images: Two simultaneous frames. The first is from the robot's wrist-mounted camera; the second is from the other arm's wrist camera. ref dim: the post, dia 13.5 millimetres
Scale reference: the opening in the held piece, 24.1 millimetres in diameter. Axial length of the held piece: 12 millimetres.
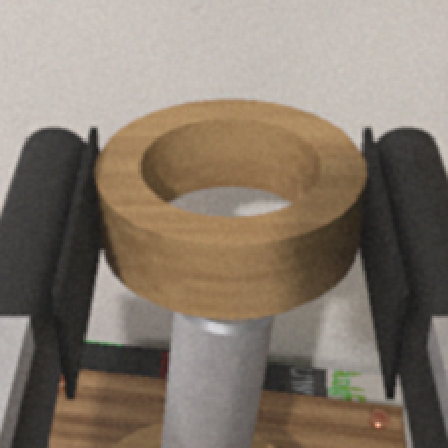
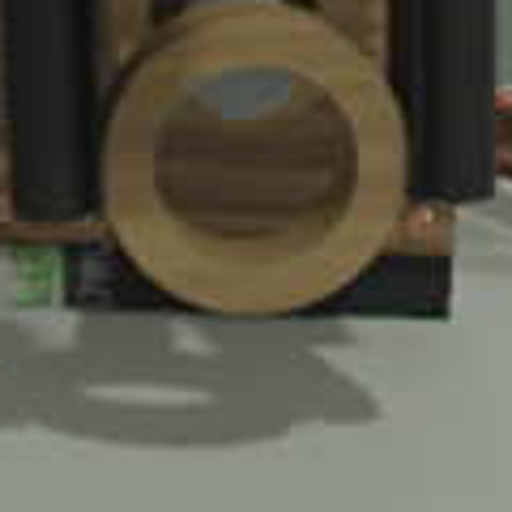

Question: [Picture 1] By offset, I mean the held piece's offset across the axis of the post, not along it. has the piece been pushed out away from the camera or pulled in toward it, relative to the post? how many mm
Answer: pushed out away from the camera, 9 mm
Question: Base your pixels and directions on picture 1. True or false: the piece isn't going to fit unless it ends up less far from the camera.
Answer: True
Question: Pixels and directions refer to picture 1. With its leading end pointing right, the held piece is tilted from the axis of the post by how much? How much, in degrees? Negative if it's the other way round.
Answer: 6
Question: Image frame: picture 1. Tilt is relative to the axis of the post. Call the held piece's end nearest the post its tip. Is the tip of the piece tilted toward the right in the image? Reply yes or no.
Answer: yes
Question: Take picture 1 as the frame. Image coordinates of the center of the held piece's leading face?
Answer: x=230, y=235
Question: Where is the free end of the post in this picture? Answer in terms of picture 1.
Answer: x=226, y=295
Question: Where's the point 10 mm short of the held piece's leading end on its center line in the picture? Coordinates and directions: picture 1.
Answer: x=230, y=175
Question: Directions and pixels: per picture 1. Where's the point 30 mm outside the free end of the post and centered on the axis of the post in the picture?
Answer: x=253, y=100
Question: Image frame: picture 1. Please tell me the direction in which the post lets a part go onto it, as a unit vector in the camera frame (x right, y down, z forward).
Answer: [-0.11, 0.81, 0.58]
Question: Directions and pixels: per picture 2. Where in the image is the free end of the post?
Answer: x=241, y=68
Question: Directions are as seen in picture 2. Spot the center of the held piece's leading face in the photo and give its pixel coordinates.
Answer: x=242, y=143
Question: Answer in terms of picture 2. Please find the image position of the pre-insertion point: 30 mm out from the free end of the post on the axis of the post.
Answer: x=247, y=121
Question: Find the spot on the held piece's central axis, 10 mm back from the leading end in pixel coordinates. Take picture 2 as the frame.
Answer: x=253, y=163
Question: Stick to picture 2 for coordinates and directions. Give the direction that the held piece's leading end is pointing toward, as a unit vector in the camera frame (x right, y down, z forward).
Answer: [-0.06, -0.20, 0.98]
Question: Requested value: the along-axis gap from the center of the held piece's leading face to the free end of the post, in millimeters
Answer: 4 mm
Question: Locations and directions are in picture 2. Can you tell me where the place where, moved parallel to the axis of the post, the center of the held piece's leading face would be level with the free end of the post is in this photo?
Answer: x=241, y=137
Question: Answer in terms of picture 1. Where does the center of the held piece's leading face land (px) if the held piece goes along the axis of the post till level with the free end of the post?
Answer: x=227, y=255
